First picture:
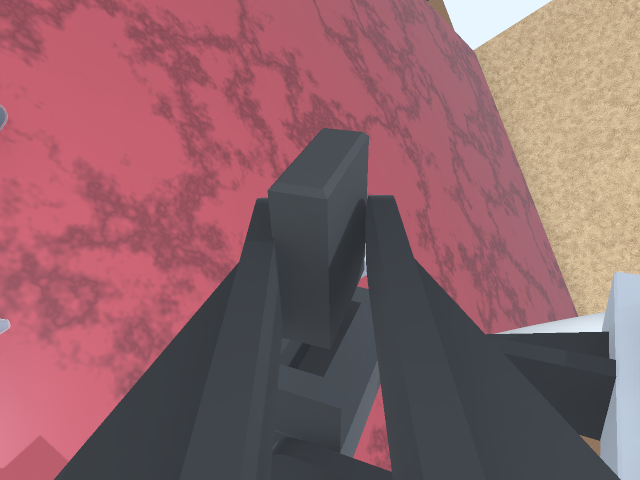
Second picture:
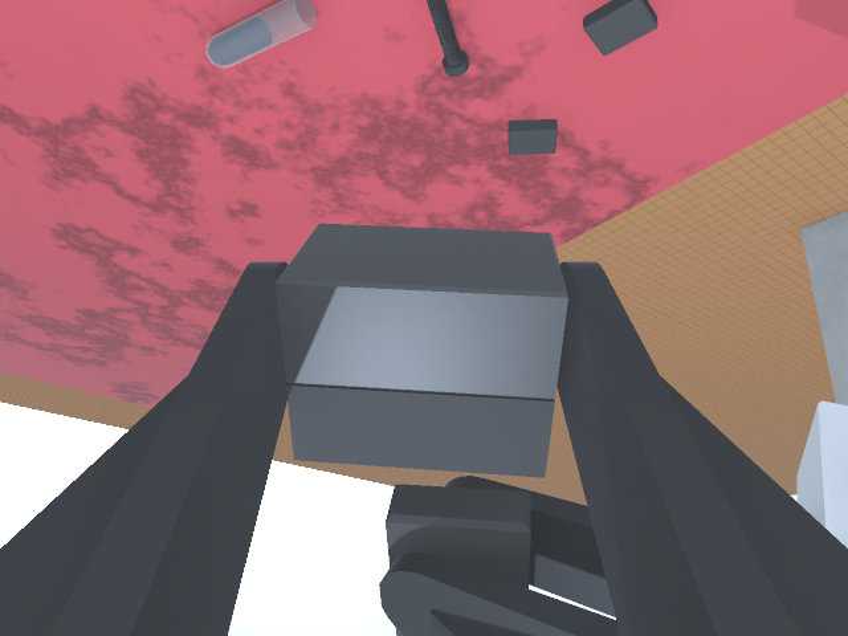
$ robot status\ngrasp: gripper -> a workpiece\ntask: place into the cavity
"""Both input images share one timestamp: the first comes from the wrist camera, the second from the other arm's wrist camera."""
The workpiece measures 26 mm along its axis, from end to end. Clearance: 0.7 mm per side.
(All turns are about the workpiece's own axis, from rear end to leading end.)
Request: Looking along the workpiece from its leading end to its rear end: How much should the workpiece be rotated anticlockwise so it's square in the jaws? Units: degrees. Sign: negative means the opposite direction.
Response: -19
